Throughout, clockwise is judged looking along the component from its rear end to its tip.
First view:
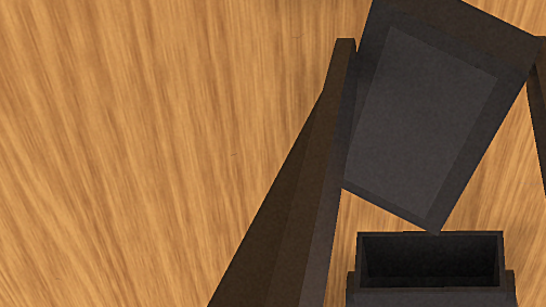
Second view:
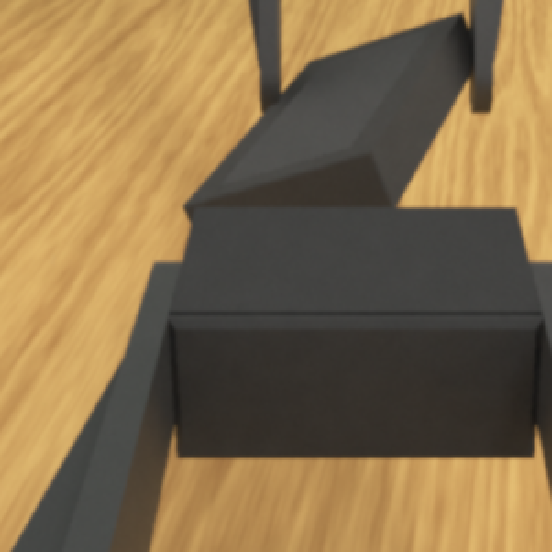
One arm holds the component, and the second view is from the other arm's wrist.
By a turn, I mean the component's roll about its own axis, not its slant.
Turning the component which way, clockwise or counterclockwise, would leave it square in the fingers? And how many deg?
22.5° counterclockwise
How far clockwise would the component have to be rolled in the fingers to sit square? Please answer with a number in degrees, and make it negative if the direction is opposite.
-22.5
